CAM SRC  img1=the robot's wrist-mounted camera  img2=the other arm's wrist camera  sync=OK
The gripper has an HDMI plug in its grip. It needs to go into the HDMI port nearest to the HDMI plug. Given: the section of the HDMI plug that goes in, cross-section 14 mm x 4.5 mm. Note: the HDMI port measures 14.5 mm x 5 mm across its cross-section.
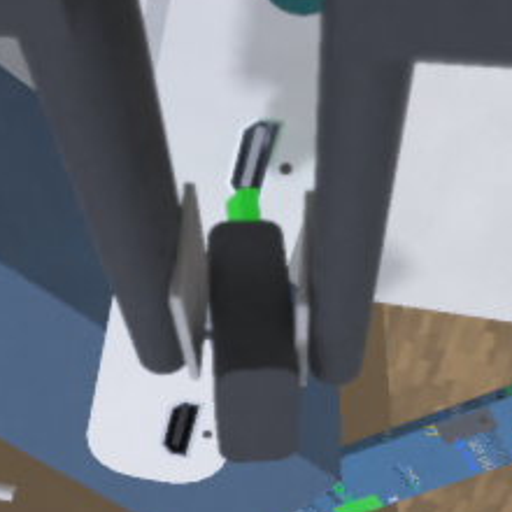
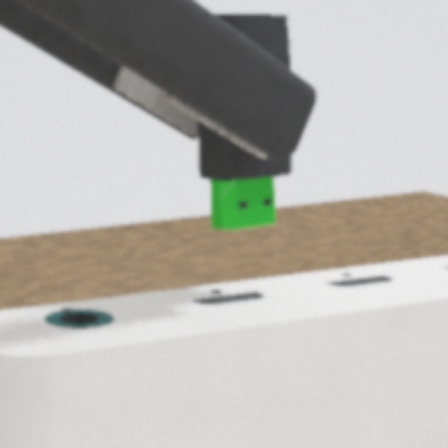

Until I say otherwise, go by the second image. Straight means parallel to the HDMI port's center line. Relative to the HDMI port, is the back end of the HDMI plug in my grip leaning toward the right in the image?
No
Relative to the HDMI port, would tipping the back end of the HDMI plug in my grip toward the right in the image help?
Yes
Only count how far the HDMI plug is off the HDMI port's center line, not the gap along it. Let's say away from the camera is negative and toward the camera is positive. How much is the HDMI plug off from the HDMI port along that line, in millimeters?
-1.5 mm
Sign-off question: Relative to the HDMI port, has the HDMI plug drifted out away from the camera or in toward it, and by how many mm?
Out away from the camera, 1.5 mm
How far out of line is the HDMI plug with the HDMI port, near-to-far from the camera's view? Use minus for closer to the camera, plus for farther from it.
+1.5 mm
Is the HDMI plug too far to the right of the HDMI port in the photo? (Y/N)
Y
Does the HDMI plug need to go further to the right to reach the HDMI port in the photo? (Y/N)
N
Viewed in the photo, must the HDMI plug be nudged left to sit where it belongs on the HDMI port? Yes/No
Yes
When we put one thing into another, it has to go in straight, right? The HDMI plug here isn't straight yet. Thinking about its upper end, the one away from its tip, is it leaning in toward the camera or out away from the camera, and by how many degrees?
Out away from the camera, 6 degrees.
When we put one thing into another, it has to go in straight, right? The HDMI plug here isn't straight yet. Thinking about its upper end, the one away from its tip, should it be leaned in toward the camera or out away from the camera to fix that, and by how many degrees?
In toward the camera, 6 degrees.
